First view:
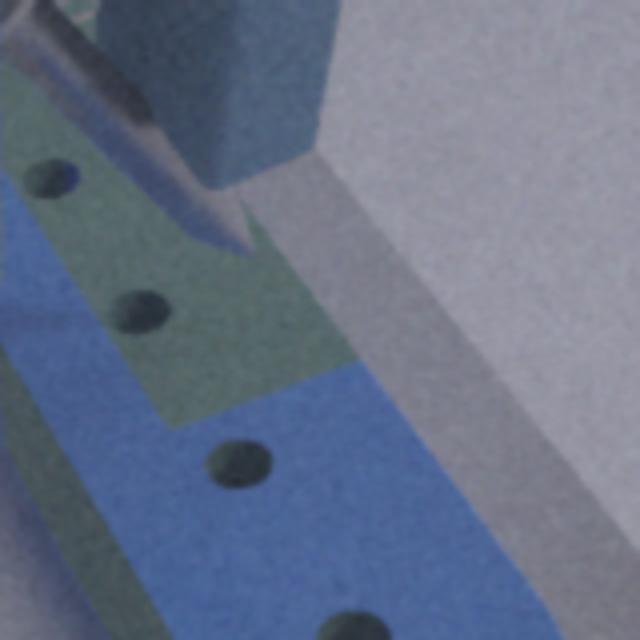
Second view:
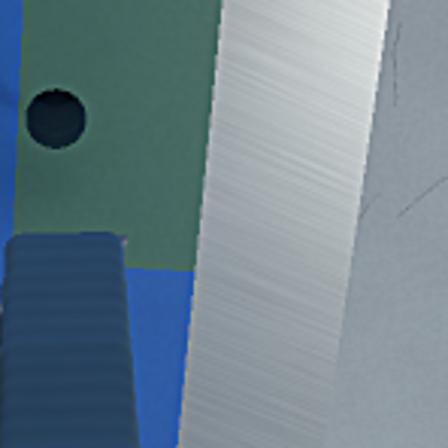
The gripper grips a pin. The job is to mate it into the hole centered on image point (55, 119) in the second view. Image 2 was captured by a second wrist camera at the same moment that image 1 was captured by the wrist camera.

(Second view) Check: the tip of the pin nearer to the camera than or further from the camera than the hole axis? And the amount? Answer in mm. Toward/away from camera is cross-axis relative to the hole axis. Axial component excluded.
9.0 mm further
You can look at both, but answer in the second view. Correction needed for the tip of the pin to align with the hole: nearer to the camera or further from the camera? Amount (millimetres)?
9.0 mm nearer
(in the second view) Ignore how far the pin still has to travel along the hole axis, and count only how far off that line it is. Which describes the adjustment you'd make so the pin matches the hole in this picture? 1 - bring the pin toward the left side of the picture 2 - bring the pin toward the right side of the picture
1
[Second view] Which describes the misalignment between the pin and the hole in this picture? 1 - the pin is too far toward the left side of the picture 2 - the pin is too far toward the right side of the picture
2
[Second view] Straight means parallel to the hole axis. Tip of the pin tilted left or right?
Right
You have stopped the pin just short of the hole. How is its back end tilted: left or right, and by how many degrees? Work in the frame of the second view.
Left, 34°
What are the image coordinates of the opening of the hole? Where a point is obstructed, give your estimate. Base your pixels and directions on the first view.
(138,312)
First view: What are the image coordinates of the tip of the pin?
(251,252)
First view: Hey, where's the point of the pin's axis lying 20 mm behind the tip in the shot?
(135,137)
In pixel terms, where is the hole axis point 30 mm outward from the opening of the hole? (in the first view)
(136,12)
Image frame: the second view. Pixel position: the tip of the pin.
(125,239)
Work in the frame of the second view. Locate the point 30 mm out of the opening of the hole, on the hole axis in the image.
(56,232)
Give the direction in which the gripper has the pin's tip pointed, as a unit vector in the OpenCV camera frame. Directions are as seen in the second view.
[0.55, -0.38, 0.74]
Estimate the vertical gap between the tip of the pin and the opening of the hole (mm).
9.9
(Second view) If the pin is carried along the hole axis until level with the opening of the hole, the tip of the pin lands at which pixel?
(121,202)
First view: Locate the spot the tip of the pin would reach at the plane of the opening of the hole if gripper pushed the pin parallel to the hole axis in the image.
(245,341)
